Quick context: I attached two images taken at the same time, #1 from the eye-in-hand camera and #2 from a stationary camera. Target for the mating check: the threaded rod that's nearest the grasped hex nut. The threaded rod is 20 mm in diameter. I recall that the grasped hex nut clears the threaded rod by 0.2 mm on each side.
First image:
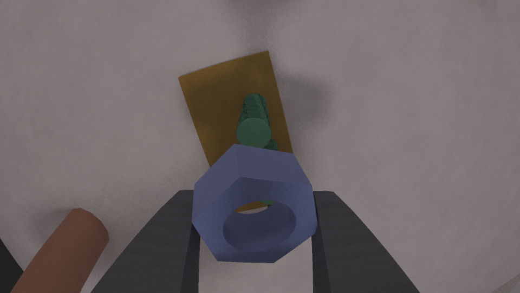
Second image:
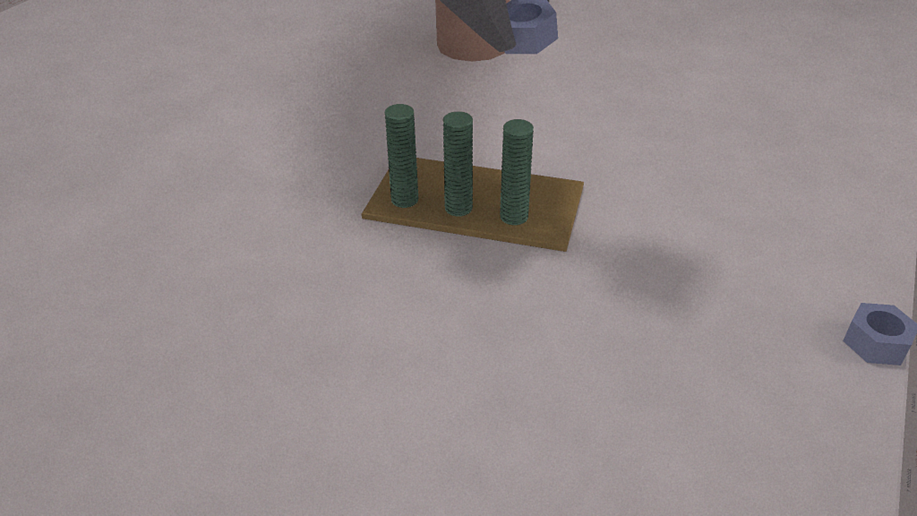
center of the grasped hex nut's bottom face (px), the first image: (251, 191)
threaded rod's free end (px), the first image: (253, 134)
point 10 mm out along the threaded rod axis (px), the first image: (253, 141)
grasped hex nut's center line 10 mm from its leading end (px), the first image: (255, 211)
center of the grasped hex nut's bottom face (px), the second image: (526, 39)
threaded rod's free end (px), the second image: (518, 126)
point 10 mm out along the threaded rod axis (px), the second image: (519, 112)
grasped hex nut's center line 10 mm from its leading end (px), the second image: (525, 23)
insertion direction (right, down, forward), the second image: [0.01, 0.77, 0.64]
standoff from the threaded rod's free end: 59 mm
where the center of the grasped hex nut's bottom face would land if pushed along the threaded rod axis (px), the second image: (522, 127)
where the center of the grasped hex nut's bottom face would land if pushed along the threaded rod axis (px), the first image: (253, 130)
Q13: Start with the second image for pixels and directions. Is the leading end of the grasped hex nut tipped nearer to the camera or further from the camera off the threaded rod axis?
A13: further
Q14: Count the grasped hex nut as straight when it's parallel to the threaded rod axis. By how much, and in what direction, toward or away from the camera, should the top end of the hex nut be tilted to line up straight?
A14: 7° away from the camera
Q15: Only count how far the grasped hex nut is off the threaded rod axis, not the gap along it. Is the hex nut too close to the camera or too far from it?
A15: Too close
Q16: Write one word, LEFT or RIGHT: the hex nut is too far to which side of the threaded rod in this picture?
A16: RIGHT
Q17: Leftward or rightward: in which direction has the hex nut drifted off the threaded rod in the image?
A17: Rightward
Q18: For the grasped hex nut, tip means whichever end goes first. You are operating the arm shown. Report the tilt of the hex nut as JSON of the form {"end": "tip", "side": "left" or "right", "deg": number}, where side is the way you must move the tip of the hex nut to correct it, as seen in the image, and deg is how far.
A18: {"end": "tip", "side": "left", "deg": 8}
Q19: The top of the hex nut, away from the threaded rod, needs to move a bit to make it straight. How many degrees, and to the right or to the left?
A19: 8° to the right
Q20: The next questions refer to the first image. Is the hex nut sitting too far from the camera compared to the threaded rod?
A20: No
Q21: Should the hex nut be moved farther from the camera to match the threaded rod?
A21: Yes
